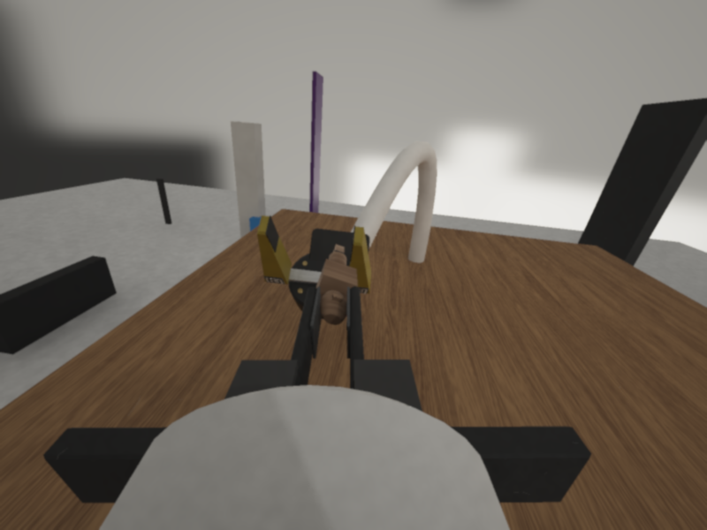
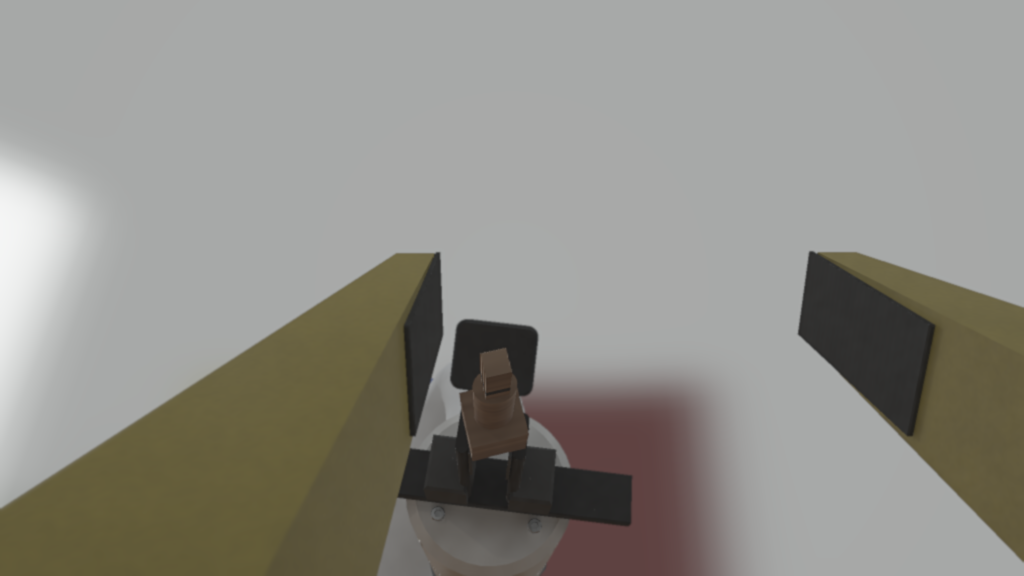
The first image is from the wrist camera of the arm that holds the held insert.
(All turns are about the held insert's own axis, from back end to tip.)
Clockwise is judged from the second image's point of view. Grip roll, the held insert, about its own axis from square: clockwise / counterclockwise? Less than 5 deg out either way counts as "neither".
counterclockwise
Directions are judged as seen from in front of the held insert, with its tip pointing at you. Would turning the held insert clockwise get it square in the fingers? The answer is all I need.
yes
